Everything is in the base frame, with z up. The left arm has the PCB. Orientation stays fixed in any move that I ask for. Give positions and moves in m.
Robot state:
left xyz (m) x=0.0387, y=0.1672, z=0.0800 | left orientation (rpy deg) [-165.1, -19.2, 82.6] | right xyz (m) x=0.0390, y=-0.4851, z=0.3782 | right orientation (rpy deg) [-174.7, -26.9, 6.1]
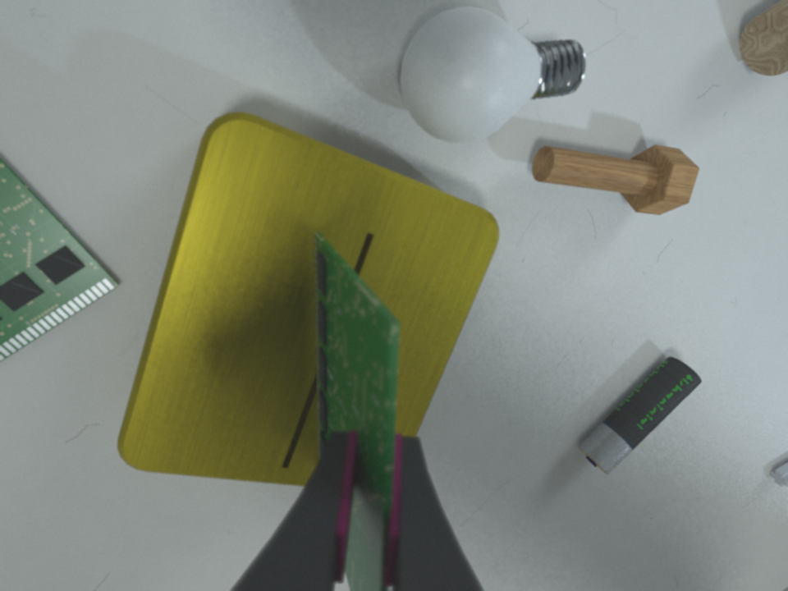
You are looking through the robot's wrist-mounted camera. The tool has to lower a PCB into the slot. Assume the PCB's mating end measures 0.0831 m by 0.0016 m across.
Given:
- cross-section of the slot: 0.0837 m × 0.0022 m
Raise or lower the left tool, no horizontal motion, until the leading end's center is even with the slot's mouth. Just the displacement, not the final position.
x=0.0000, y=0.0000, z=-0.0022
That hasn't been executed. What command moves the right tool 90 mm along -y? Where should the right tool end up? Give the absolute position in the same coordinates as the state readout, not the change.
x=0.0390, y=-0.5751, z=0.3782
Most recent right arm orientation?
[-174.7, -26.9, 6.1]
